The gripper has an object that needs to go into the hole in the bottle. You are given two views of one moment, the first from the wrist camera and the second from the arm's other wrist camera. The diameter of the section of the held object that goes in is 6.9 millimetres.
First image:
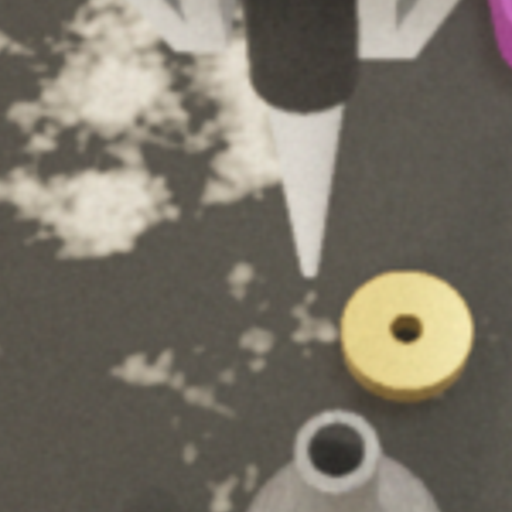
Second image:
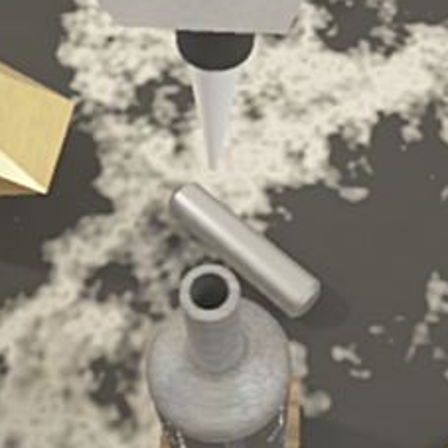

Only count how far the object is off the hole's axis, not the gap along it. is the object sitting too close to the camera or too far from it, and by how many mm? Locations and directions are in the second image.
too far from the camera, 1.4 mm
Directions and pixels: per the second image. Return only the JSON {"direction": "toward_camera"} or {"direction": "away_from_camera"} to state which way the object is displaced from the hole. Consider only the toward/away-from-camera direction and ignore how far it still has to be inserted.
{"direction": "away_from_camera"}
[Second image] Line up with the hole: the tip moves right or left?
Left
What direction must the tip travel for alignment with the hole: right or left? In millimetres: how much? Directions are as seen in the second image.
2.9 mm left
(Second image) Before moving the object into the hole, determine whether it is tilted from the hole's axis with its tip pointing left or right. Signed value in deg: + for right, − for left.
-3
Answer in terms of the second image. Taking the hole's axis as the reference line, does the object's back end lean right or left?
Right
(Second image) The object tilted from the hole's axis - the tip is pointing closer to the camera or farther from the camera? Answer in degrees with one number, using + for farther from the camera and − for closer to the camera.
2
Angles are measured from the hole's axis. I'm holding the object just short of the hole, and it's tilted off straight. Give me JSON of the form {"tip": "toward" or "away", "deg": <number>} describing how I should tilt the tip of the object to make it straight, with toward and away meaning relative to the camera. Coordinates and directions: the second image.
{"tip": "toward", "deg": 2}
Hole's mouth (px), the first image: (336, 449)
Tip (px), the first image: (309, 271)
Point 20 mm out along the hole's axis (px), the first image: (332, 386)
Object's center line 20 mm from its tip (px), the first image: (306, 150)
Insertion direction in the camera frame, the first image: [-0.01, 0.54, 0.84]
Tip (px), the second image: (213, 166)
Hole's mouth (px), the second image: (209, 291)
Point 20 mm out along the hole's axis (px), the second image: (203, 244)
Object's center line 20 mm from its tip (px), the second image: (214, 89)
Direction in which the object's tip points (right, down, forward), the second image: [-0.06, 0.51, 0.86]
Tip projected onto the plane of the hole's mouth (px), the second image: (224, 282)
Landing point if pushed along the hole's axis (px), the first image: (323, 430)
